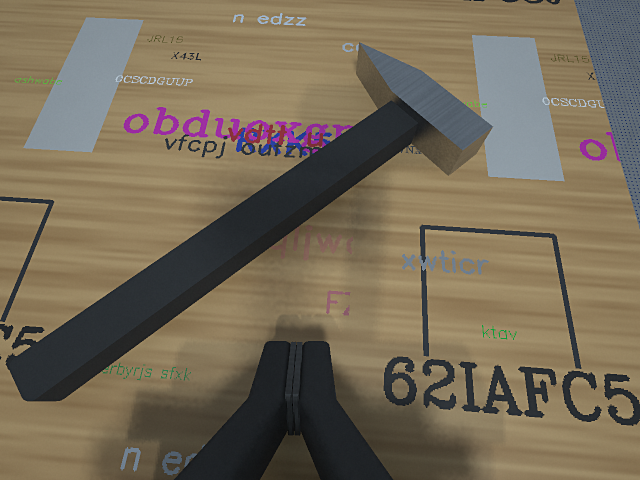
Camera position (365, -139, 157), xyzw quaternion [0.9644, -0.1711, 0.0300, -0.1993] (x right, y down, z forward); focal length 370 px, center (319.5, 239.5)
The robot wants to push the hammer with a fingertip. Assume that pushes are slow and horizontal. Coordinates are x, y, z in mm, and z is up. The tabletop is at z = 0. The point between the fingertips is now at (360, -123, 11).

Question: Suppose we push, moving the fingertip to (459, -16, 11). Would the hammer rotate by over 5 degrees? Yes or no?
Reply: Yes
